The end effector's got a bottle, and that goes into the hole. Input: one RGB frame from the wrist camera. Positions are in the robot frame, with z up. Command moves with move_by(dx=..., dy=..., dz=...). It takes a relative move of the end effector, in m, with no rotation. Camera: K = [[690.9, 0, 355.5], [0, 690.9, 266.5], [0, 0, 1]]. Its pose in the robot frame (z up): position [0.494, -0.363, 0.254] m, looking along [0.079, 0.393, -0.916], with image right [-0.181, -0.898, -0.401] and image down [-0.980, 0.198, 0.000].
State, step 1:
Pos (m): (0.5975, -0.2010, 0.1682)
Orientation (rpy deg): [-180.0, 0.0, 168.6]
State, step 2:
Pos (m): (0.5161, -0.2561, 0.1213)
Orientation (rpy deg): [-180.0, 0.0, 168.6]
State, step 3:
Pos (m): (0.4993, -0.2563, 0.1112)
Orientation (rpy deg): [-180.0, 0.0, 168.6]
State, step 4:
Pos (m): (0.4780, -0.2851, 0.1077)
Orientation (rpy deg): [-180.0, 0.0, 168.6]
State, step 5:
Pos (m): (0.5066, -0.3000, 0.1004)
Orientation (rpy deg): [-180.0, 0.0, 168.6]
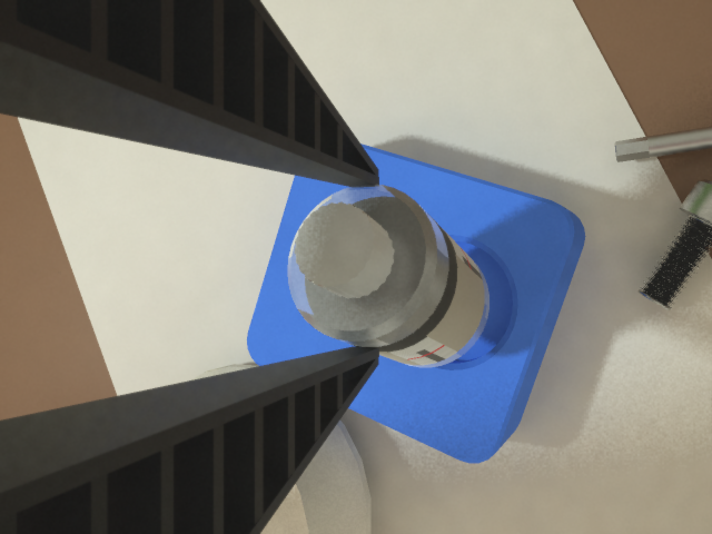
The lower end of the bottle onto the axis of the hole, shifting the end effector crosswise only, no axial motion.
move_by(dx=-0.0001, dy=-0.0006, dz=0.0000)
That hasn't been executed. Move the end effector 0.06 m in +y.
move_by(dx=0.0000, dy=0.0600, dz=0.0000)
